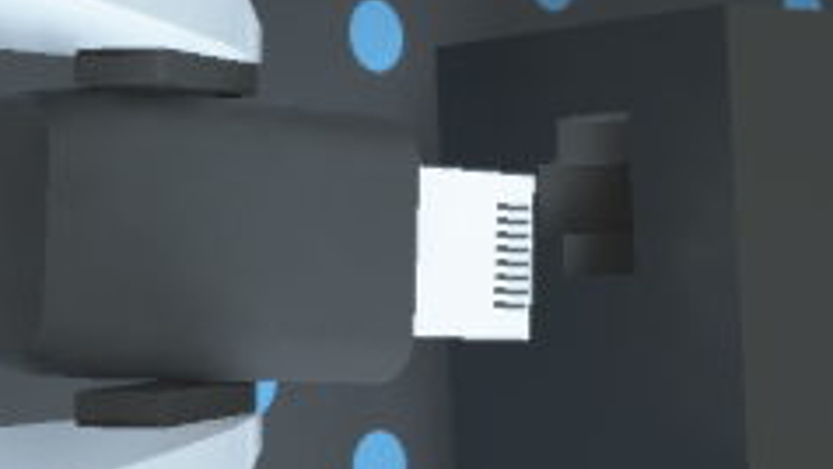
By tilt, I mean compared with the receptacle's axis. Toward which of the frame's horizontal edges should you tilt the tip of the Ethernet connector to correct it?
Toward the top edge

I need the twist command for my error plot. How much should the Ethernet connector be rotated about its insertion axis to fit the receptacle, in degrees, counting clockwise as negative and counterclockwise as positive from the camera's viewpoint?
3°

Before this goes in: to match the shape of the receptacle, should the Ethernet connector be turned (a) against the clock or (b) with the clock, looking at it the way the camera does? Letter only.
a

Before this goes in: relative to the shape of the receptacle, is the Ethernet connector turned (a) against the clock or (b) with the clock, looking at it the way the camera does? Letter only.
b

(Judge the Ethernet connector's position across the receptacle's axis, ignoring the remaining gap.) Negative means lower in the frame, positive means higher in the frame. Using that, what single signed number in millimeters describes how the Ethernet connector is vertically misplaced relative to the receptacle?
-4.5 mm
